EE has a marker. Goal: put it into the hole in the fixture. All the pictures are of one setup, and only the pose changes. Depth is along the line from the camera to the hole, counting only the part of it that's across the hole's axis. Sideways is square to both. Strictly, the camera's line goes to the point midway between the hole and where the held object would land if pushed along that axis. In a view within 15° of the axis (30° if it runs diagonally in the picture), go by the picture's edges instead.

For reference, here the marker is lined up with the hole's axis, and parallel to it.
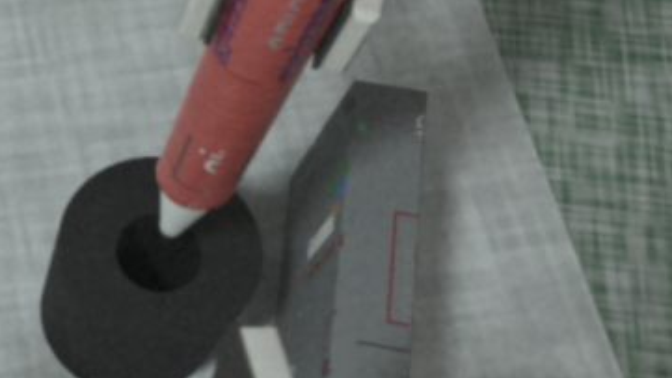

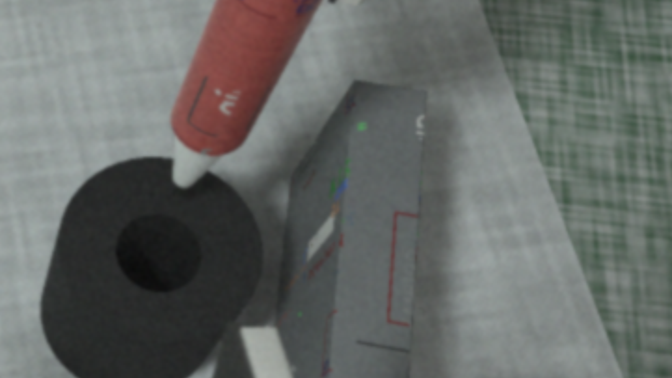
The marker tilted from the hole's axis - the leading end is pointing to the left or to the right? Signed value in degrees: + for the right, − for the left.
0

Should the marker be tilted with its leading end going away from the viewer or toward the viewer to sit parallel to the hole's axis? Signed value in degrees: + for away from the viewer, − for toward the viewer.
0
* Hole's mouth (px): [158, 252]
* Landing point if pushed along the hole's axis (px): [169, 208]

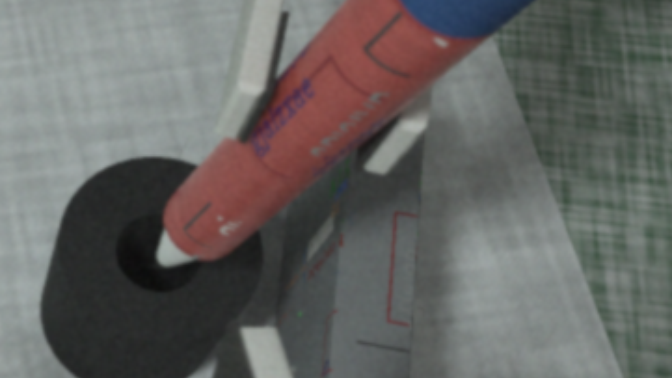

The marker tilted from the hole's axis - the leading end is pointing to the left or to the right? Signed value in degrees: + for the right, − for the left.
-8

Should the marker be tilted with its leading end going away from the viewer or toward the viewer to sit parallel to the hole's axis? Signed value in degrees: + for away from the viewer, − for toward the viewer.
-4
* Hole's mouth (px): [158, 252]
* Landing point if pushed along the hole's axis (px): [155, 269]

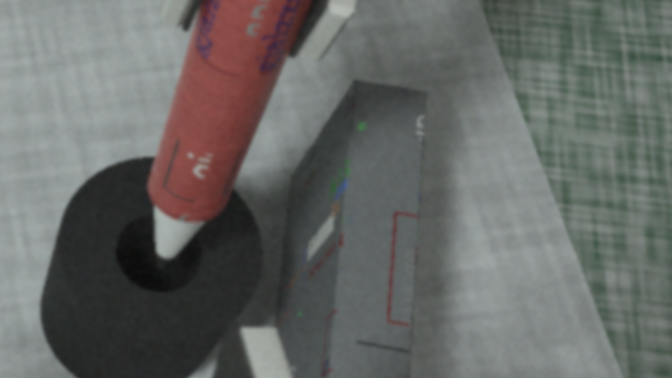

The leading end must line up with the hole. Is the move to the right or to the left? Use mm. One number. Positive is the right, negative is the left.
-2.0

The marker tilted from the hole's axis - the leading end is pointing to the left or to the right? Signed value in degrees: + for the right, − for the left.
4

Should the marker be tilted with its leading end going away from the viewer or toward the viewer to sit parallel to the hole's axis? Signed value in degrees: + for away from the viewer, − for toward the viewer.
5
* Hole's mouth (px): [158, 252]
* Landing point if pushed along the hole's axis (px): [158, 270]
